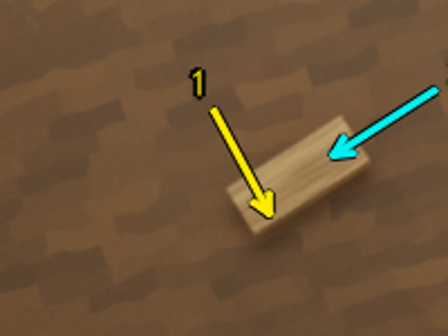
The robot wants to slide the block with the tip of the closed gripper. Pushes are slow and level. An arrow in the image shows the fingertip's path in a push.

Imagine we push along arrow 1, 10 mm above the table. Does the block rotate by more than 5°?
Yes.

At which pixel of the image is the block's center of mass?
(300, 176)

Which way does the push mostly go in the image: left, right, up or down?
down

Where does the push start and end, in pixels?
From (213, 110) to (269, 213)
